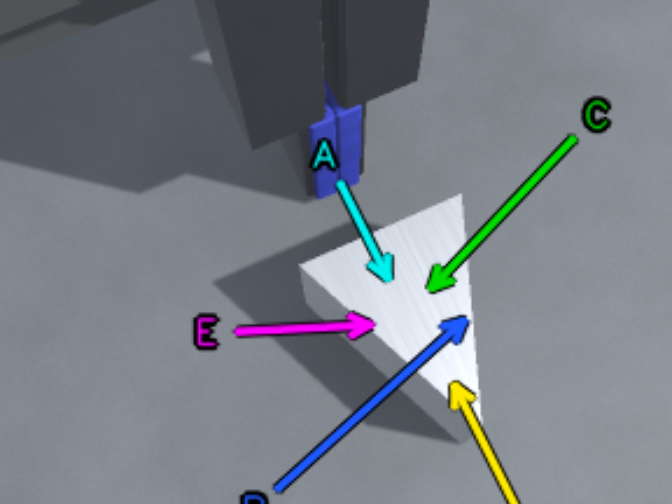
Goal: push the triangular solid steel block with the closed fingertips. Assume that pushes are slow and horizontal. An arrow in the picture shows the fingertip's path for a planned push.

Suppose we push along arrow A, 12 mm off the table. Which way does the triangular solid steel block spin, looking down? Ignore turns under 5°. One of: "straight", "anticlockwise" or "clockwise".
straight
